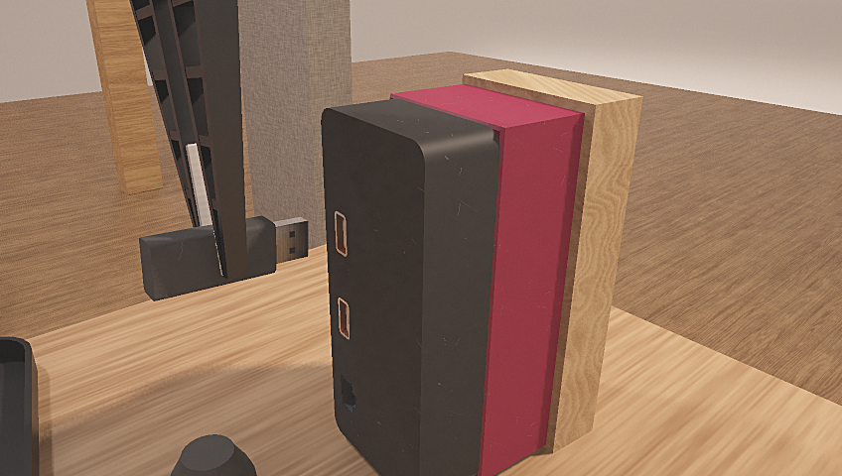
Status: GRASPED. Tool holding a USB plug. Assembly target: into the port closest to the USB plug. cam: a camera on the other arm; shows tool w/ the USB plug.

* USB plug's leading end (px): (304, 236)
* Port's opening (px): (340, 233)
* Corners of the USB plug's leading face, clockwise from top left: (300, 216), (308, 220), (308, 256), (301, 252)
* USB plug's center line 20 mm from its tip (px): (244, 249)
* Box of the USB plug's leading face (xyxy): [300, 216, 308, 256]
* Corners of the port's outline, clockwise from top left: (336, 213), (344, 218), (345, 254), (337, 249)
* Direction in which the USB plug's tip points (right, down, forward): [0.77, -0.18, 0.62]
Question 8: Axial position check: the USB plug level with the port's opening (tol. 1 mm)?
No
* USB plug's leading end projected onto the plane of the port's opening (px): (340, 227)
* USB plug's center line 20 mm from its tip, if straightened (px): (243, 252)
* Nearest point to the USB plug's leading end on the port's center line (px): (305, 243)
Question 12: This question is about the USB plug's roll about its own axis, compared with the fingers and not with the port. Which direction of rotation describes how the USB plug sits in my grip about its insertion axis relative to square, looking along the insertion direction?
Clockwise
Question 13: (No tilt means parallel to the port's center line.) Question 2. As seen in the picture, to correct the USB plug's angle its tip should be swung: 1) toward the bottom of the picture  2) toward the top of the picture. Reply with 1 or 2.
2
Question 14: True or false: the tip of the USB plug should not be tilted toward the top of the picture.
False
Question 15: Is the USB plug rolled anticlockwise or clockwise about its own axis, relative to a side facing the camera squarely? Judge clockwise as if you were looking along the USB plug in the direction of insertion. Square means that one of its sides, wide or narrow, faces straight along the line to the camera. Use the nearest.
Clockwise
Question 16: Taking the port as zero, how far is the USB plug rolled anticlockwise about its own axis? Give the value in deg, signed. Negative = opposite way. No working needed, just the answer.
1
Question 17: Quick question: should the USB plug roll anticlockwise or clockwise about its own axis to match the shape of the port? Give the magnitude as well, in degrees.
1° clockwise
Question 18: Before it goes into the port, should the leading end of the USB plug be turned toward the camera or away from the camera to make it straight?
toward
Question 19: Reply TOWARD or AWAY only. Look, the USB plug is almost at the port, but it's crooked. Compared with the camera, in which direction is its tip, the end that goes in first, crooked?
AWAY
